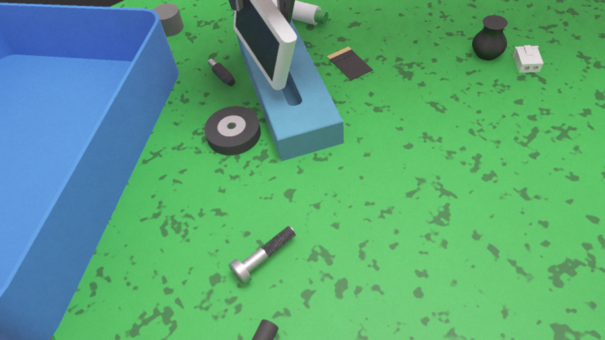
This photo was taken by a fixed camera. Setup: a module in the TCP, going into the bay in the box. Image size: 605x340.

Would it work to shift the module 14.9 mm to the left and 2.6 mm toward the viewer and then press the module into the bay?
No. That move goes the wrong way. Swing the module's back end 12° to the left and 14° away from the viewer, pivoting on its lower end. Roll it 15° clockwise, as seen from its back end. Move the module 14.9 mm to the right and 2.6 mm toward the viewer. Then guide it straight in.
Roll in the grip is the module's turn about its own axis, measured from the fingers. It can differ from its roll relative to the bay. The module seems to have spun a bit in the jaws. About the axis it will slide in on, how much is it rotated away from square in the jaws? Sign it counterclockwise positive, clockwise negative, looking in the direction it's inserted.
-30°
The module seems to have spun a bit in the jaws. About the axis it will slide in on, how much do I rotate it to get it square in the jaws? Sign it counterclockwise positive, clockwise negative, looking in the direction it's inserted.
30°
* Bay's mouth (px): (284, 76)
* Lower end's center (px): (259, 55)
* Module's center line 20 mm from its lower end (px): (261, 36)
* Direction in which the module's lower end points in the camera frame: [-0.17, 0.43, 0.89]
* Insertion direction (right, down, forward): [0.08, 0.61, 0.79]
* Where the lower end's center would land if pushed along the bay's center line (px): (263, 77)
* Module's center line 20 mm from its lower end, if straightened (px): (254, 31)
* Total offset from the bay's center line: 15.1 mm
